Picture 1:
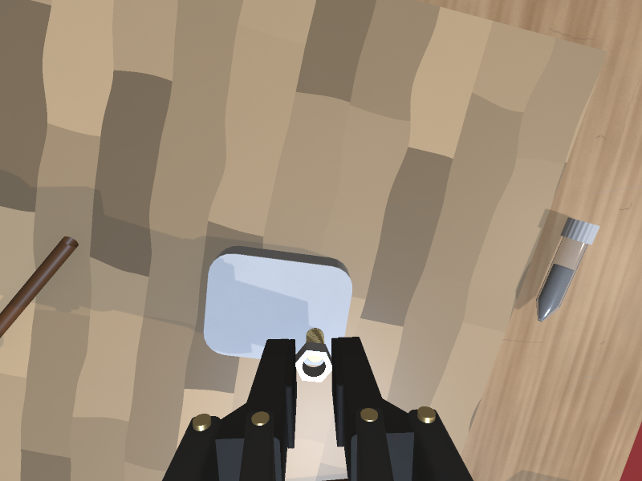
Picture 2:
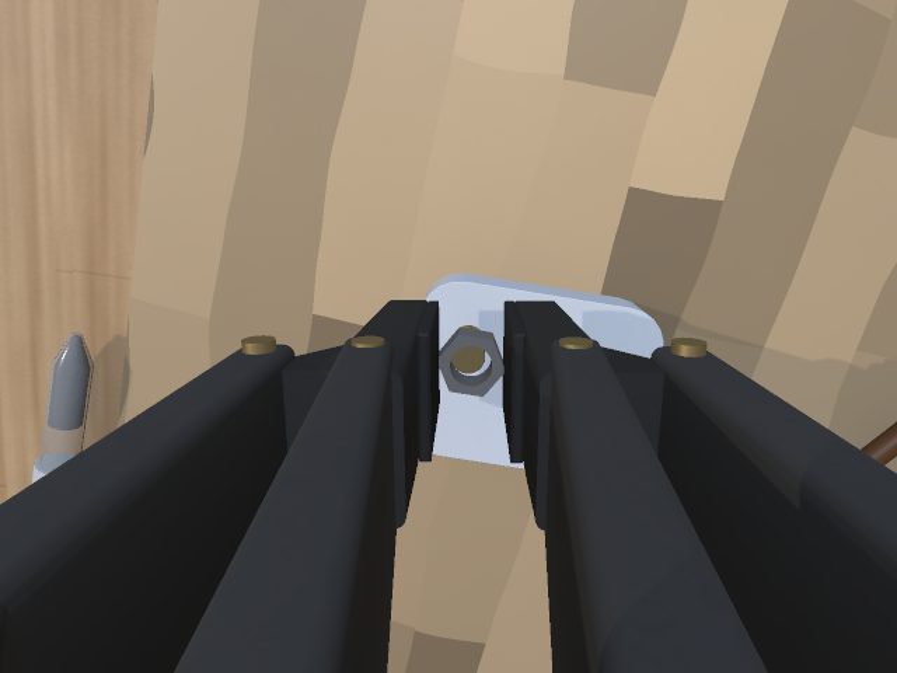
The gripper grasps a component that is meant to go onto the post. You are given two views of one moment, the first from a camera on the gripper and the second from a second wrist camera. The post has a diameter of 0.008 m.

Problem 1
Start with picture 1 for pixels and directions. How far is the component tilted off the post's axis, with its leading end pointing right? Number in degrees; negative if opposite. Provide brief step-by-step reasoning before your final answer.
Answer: Leading end at (313,356)
10 mm back along its center line: (314,371)
If it were straight, that would be at (314,371)
The difference has a component of 0.0 px right
At about 2.7 px/mm, that's 0.0 / 2.7 = 0.0 mm
Its back end leans asin(0.0 / 10) = 0° that way
Answer: 0
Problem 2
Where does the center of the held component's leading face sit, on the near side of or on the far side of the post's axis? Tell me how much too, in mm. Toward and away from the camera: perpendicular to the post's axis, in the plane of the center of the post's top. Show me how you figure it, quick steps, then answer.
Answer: Picture 1: leading end at (313,356), post at (315,354)
Picture 2: leading end at (471,356), post at (467,357)
Let g be the gap along the axis, d the offset away from picture 1's camera, and s the offset to the right in picture 1
s ≈ -0.7 mm
In picture 1 it looks 1.1 mm out along the axis: 0.5 g + 0.86 d = 1.1
In picture 2 it looks -0.2 mm out along the axis: 0.29 g - 0.96 d + 0.02 s = -0.2
Solving: g = 1.2 mm, d = 0.6 mm
Answer: far side, 0.6 mm
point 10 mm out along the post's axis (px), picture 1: (316,368)
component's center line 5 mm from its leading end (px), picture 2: (471,363)
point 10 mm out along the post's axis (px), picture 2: (467,371)
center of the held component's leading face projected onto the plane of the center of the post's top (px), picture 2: (471,355)
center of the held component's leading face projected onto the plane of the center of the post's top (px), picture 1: (313,355)
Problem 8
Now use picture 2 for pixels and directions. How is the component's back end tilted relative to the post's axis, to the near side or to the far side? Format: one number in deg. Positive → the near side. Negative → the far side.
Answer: 0
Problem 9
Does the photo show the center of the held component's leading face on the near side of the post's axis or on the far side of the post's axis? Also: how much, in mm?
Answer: near side, 0.6 mm
